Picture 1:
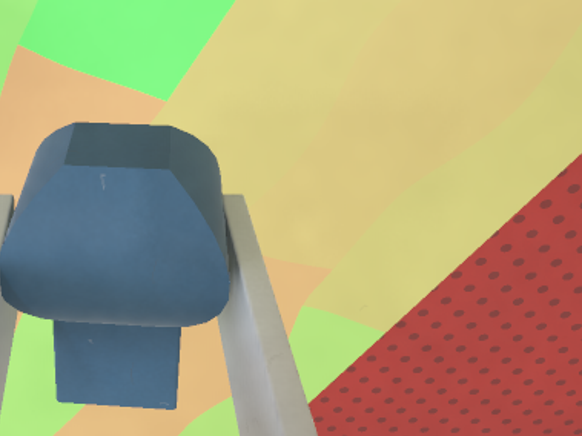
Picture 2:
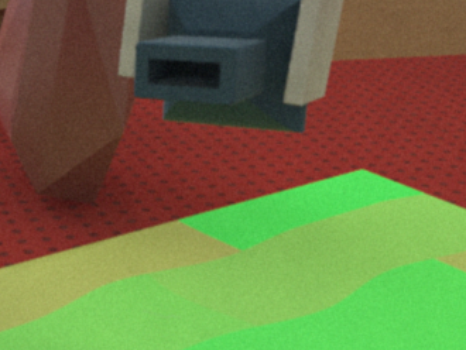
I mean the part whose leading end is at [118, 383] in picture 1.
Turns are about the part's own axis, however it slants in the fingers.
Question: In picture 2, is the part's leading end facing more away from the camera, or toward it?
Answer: toward
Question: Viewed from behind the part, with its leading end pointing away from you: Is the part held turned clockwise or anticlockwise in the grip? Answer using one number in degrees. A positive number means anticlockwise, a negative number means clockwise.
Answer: -5
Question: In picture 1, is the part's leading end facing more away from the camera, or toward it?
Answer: away
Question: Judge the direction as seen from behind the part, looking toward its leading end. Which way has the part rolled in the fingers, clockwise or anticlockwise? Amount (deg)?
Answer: 5° clockwise
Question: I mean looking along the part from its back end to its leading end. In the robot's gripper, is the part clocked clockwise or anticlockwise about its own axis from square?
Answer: clockwise
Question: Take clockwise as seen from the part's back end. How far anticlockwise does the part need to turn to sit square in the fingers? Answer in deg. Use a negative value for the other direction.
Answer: +5
